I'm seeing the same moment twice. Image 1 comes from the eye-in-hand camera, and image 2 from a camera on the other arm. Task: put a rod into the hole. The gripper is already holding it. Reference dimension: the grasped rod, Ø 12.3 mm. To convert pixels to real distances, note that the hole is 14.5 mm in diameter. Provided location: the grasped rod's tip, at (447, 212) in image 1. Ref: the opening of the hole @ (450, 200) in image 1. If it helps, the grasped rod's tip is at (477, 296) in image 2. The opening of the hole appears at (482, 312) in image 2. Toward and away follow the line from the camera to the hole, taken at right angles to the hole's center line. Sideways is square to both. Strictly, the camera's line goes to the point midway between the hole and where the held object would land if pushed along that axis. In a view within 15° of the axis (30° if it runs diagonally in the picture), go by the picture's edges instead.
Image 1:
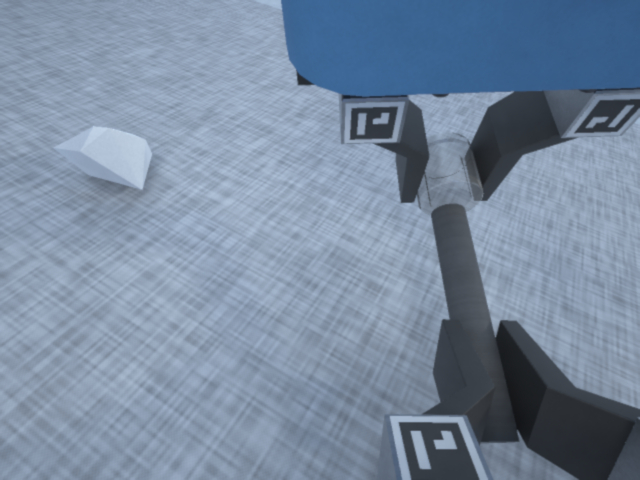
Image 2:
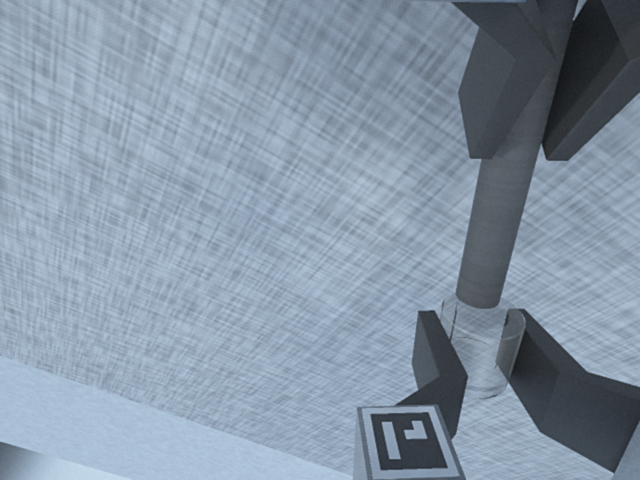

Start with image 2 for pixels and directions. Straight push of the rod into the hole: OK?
Not yet. Move the rod 2.3 mm right and 4.3 mm closer to the camera. Then slide it straight in.
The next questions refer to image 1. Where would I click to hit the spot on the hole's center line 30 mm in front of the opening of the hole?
(466, 277)
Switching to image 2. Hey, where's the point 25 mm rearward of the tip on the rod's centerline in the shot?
(494, 218)
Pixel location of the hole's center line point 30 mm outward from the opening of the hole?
(505, 215)
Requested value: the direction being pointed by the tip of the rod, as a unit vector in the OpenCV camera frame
[0.00, 0.89, 0.46]
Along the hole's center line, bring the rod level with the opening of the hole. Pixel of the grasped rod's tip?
(475, 301)
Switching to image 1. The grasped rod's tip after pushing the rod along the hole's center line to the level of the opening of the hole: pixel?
(446, 208)
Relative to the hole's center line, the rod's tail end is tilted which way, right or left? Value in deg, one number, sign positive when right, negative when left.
0
